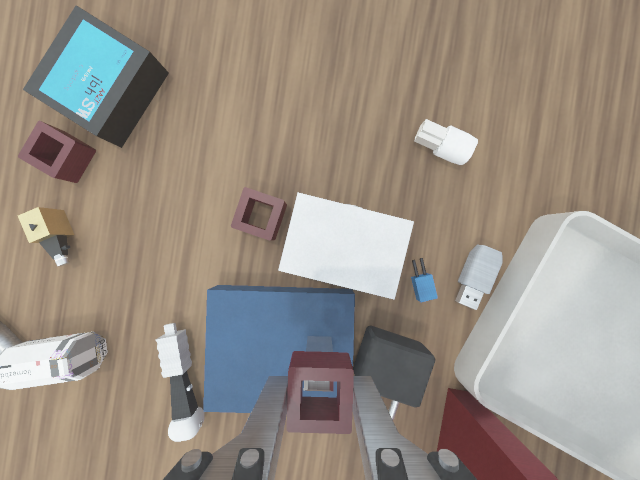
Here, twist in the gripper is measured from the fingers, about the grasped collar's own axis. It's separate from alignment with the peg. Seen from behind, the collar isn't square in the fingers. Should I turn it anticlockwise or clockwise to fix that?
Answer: anticlockwise
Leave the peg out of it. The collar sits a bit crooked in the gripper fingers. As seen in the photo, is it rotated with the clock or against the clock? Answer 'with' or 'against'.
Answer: with
